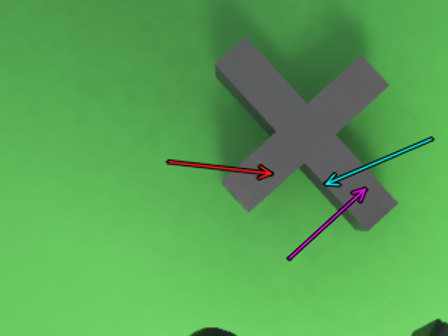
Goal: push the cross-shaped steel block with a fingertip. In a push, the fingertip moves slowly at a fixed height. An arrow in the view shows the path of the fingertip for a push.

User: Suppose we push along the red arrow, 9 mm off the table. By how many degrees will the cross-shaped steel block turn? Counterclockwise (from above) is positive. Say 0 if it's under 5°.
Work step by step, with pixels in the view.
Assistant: The push goes from (168, 161) to (270, 173).
In the view, it goes mostly right.
The center of mass is at (302, 136).
The push's line passes below the center of mass.
Pushing right, below the center of mass, turns it counterclockwise.
Answer: 23
